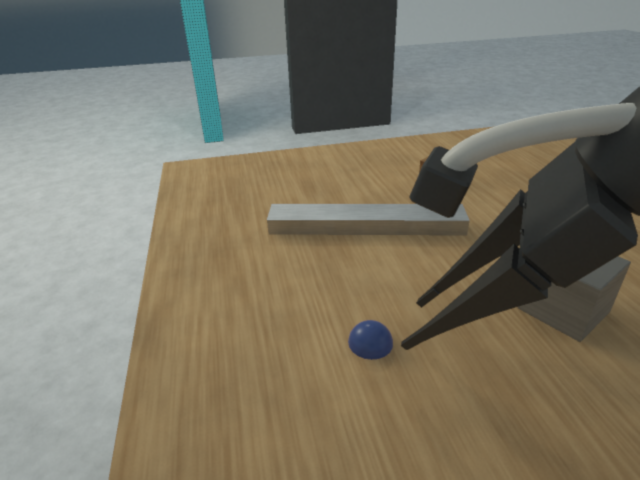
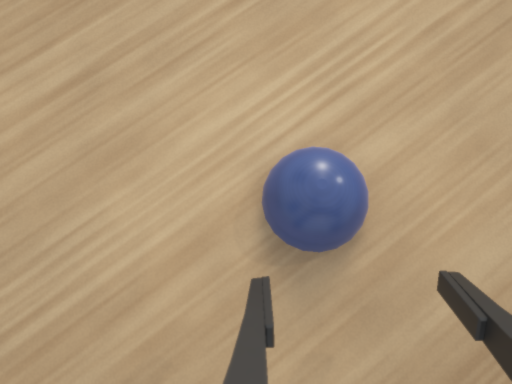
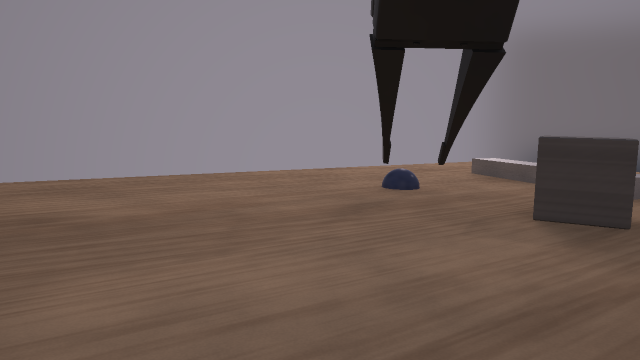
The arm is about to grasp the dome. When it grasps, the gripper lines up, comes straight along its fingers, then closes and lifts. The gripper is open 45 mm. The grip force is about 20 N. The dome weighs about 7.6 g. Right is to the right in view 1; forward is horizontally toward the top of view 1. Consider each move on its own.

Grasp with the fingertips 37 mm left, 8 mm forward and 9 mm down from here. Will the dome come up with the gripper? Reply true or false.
false

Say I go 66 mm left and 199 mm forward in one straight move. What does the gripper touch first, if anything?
Nothing

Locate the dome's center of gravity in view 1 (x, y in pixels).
(370, 336)

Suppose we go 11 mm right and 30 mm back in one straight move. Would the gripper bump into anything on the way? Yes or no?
No

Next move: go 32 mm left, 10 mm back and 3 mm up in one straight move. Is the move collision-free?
Yes.
